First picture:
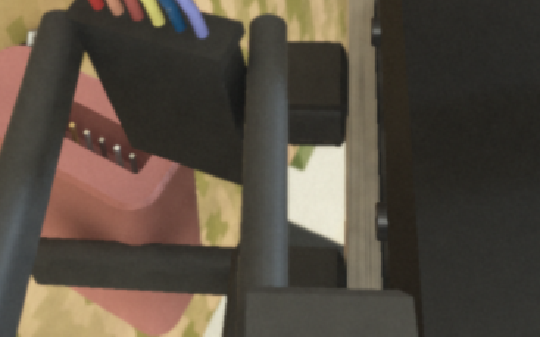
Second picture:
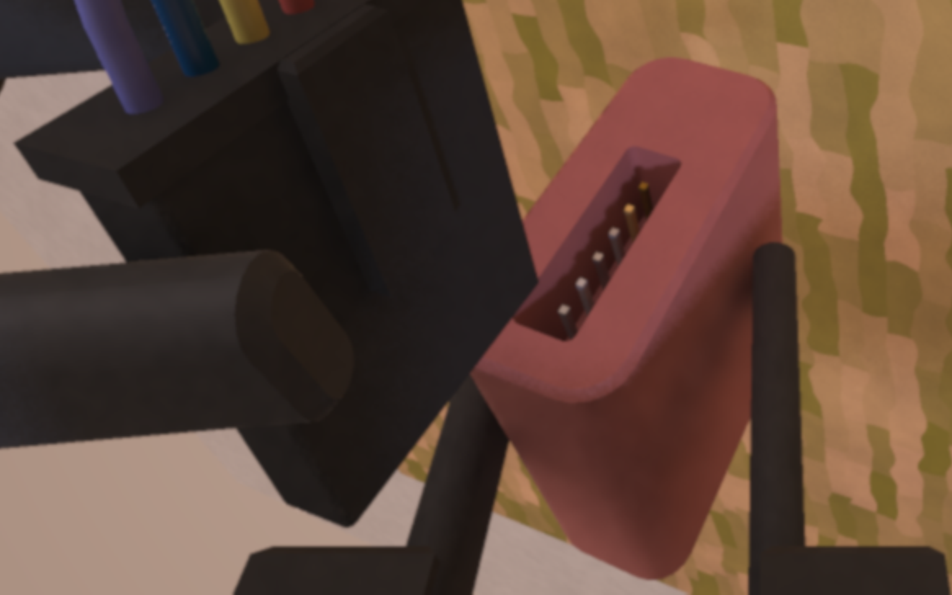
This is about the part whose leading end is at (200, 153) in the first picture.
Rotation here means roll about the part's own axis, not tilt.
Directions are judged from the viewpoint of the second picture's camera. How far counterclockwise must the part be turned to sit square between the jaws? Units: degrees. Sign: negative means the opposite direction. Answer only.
+24
